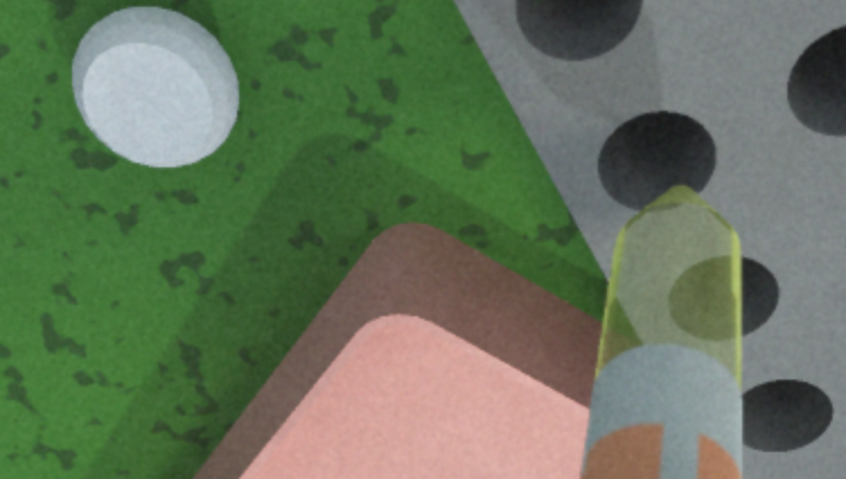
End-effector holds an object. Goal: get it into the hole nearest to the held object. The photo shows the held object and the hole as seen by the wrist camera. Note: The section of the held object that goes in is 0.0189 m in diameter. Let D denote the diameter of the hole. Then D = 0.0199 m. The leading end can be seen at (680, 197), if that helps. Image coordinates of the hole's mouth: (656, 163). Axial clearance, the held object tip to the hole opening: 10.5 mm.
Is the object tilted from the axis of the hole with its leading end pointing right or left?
right
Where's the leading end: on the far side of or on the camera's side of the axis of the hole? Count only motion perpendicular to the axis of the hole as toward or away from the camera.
far side
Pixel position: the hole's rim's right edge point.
(716, 150)
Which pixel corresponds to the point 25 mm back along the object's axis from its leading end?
(674, 284)
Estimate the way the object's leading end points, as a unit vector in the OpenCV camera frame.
[0.27, -0.62, 0.74]
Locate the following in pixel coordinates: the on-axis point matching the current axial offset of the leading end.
(662, 195)
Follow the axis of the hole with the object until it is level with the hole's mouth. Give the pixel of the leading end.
(674, 165)
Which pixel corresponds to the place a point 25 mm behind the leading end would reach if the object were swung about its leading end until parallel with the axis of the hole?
(698, 286)
